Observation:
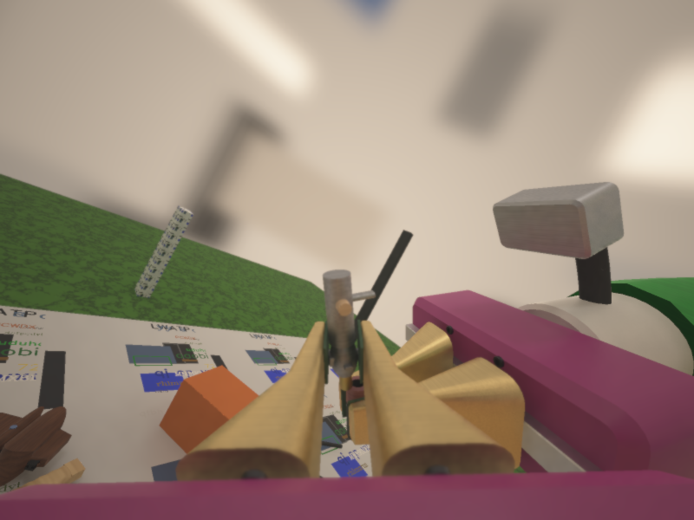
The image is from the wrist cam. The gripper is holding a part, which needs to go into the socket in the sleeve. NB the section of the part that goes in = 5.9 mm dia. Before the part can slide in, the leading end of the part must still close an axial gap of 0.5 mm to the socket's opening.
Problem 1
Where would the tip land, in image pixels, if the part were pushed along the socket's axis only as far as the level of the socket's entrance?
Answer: (346, 387)
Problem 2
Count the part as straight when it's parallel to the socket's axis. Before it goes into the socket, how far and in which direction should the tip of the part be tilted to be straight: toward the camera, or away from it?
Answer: 6° toward the camera
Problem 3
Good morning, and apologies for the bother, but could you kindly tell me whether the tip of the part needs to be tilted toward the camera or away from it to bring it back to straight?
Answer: Toward
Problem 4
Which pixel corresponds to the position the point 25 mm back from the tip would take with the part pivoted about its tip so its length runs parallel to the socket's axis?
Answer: (345, 334)
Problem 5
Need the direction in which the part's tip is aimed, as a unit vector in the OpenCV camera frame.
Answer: [0.08, 0.96, 0.27]
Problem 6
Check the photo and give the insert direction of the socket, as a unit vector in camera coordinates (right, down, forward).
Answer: [0.02, 0.98, 0.17]
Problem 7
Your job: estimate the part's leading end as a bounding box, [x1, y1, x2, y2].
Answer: [339, 381, 352, 390]
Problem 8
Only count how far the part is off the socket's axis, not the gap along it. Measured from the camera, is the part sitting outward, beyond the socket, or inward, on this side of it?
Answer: Inward
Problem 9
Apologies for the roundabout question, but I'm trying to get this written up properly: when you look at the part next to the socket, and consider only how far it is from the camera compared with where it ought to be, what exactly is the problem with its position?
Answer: It's too close to the camera
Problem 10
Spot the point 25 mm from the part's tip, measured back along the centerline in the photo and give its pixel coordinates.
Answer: (342, 337)
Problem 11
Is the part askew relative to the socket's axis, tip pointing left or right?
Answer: right
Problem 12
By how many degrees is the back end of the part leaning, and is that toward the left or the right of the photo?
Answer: 3°, toward the left.
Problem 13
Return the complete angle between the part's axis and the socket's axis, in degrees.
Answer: 6
